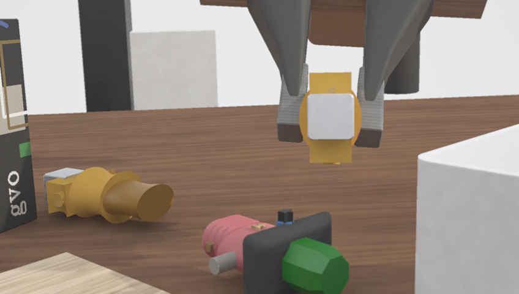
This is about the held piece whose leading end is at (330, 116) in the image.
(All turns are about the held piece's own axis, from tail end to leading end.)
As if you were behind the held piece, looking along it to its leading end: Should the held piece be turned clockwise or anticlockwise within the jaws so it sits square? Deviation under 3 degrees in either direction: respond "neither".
anticlockwise

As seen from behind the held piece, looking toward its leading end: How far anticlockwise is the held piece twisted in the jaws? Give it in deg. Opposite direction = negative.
-4
